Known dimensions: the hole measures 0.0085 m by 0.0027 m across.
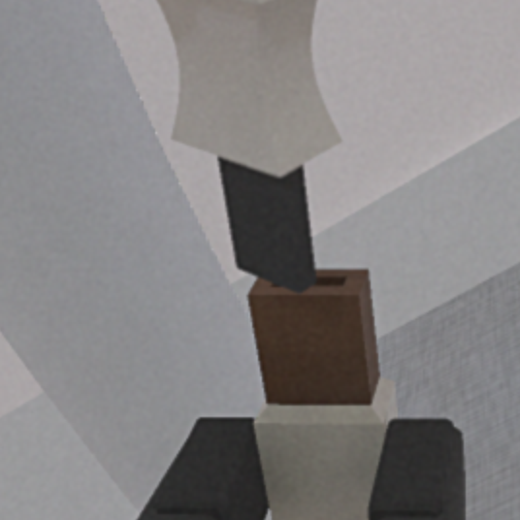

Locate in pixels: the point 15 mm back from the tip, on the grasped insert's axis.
(255, 128)
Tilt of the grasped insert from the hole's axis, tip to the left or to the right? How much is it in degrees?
1° left
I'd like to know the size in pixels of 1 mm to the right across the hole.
8.6
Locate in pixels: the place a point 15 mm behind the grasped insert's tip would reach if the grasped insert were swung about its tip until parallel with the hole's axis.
(251, 121)
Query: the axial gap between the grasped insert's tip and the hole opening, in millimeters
10.0
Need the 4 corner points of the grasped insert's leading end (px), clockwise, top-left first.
(238, 269), (254, 259), (315, 283), (299, 294)
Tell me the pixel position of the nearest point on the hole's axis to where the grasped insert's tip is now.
(297, 200)
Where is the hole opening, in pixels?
(309, 281)
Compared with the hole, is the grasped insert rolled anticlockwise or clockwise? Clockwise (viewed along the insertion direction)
Clockwise
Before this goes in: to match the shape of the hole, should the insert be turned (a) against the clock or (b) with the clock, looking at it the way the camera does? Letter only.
a
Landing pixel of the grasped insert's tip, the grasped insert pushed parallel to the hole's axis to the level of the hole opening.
(290, 366)
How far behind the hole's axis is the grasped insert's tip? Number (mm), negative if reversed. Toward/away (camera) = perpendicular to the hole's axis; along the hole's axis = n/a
-19.7
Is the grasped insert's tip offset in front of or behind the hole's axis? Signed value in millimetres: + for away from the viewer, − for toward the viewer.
-19.7
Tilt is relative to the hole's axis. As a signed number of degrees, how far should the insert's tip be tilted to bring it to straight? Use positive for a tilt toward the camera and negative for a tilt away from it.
+7°
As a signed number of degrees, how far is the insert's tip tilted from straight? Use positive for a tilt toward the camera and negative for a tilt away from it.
-7°
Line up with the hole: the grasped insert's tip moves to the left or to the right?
Right
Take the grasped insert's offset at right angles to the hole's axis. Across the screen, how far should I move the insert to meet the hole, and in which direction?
3.3 mm to the right
